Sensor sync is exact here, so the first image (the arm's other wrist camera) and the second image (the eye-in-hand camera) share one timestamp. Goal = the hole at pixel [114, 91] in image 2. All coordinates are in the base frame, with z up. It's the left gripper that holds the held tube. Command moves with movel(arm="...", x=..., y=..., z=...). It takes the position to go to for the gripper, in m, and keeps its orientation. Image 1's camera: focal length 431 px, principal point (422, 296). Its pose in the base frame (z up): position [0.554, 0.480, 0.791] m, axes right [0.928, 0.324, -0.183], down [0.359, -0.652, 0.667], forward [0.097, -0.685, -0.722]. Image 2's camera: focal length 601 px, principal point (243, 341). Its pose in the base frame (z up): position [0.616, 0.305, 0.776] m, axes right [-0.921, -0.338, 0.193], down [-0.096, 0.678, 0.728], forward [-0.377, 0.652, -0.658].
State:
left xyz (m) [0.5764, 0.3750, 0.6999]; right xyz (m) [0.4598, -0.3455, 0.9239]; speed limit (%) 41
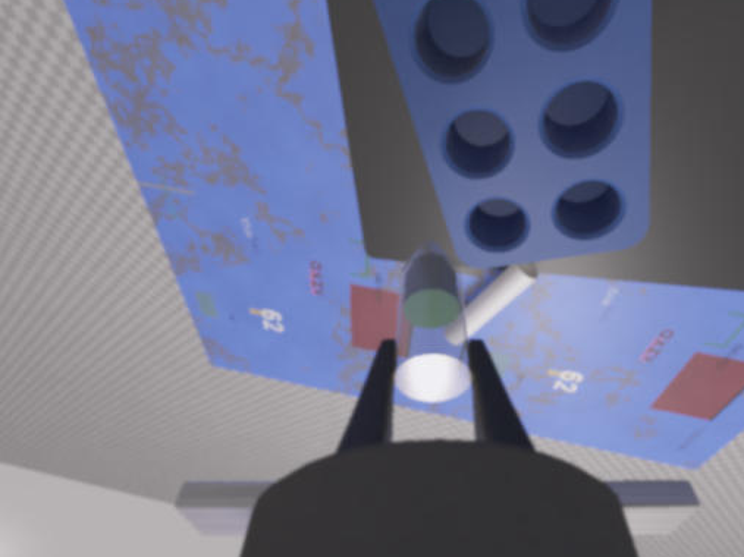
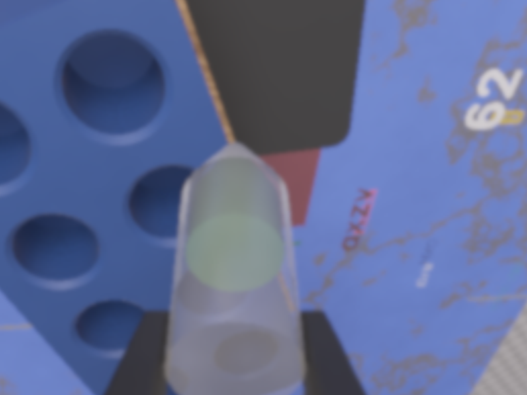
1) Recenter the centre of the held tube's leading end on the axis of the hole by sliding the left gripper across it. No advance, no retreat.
movel(arm="left", x=0.6034, y=0.3793, z=0.6999)
